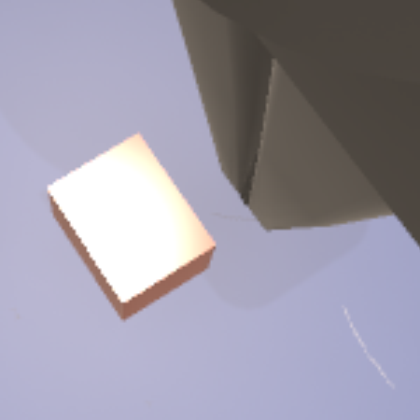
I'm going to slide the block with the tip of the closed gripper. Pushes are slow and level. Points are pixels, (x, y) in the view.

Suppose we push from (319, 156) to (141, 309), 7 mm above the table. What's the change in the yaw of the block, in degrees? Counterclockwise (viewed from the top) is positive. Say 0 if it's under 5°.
-48
